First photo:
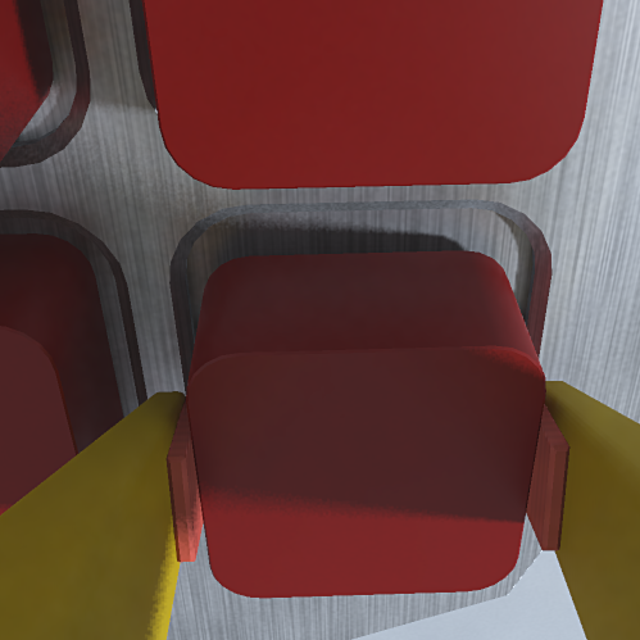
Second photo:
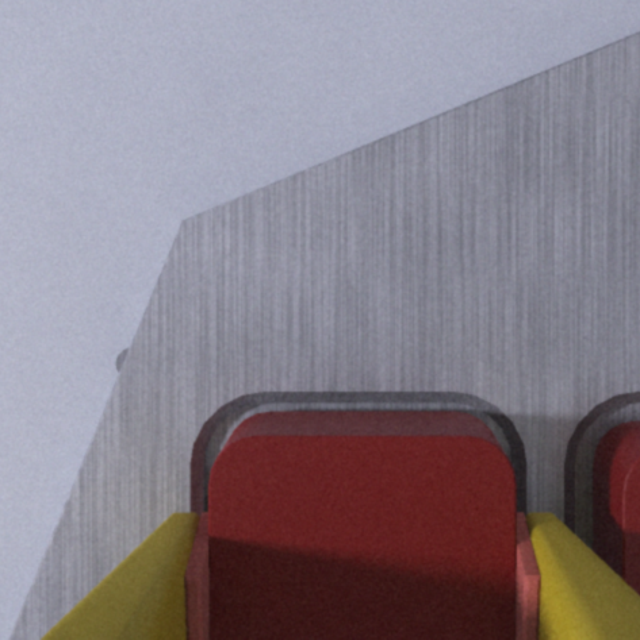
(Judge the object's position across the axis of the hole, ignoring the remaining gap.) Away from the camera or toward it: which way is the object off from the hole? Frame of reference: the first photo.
away
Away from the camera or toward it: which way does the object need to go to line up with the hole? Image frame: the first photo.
toward
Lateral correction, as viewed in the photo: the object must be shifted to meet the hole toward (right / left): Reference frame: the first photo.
Right
